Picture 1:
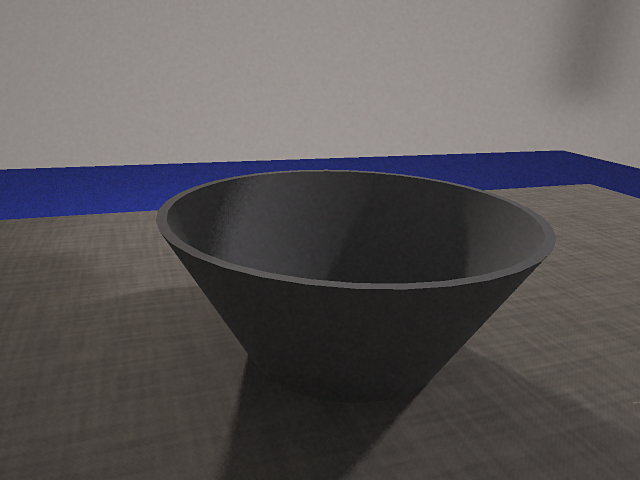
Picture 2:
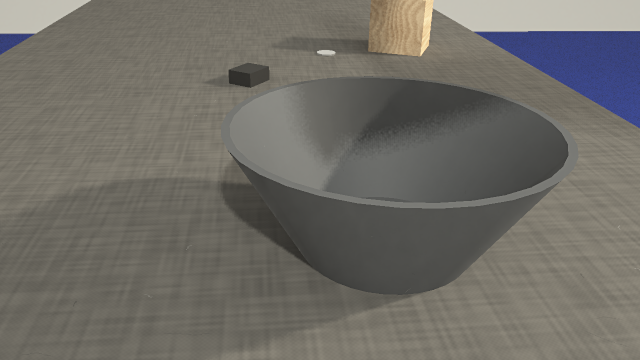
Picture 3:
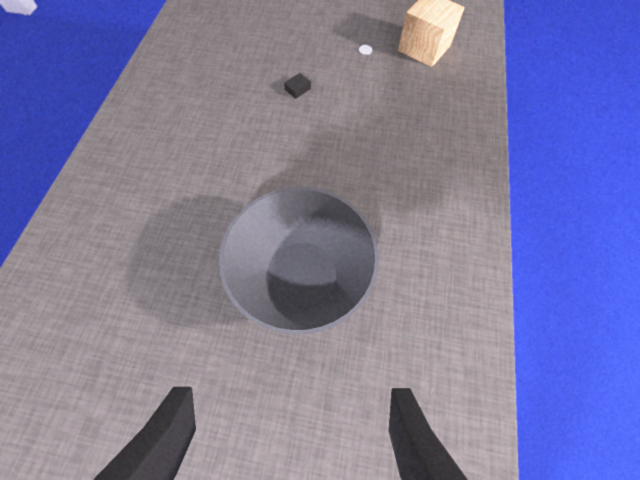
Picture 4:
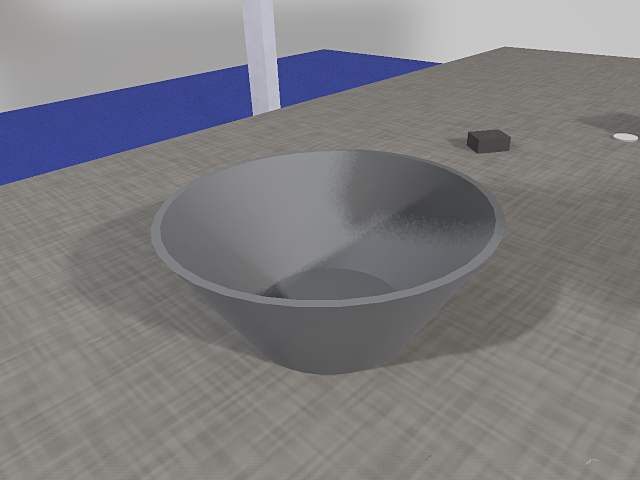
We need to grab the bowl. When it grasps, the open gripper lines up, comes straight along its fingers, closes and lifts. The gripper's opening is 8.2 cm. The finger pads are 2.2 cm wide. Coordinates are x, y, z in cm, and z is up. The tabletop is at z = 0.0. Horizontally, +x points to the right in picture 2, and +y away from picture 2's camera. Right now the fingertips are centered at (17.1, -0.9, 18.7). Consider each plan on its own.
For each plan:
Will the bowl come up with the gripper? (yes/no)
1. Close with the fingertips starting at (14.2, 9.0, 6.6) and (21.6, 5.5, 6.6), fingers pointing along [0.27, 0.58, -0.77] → no
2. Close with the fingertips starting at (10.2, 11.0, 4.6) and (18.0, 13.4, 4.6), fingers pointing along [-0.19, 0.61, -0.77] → no
